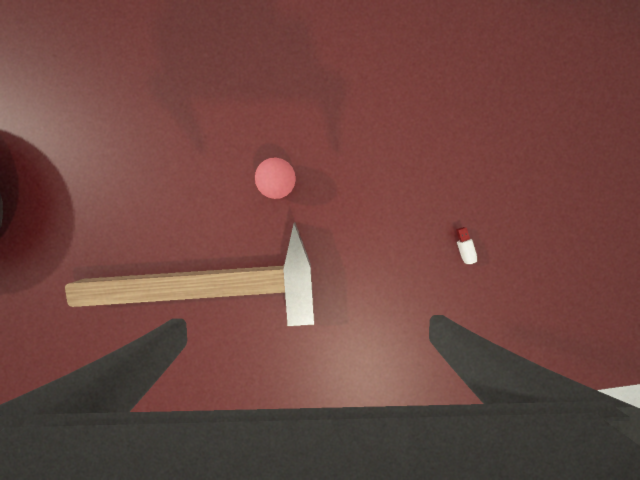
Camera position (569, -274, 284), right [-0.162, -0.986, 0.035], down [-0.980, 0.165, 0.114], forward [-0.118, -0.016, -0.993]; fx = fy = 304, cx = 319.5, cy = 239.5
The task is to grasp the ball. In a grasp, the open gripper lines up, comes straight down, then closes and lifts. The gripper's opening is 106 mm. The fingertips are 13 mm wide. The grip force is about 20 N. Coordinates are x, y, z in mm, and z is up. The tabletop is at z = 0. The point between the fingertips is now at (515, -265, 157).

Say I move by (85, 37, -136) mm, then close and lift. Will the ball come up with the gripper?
Yes

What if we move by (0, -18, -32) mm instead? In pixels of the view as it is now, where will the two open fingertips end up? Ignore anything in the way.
(244, 301) and (438, 299)

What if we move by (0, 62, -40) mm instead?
(104, 321) and (294, 319)

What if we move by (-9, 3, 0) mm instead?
(185, 352) and (425, 348)

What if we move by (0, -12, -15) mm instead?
(224, 315) and (441, 312)

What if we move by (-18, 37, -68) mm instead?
(178, 324) and (338, 321)

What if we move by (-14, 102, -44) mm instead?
(45, 352) and (231, 349)

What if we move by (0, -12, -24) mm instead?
(229, 308) and (434, 306)

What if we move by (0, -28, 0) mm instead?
(250, 321) and (490, 318)
